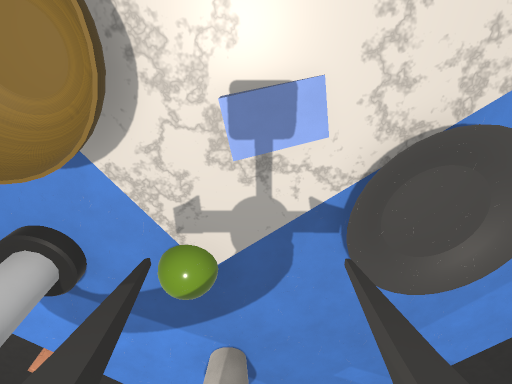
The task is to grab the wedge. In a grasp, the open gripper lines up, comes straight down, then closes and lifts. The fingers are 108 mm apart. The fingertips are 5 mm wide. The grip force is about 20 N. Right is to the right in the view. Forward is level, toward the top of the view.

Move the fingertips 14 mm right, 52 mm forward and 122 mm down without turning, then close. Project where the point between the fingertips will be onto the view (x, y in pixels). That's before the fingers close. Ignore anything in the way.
(264, 122)

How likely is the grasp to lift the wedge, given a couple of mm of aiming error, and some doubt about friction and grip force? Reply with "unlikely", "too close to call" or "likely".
unlikely

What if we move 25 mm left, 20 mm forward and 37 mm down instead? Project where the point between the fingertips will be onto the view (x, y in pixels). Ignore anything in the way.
(210, 198)

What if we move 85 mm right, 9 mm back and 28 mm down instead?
(375, 241)
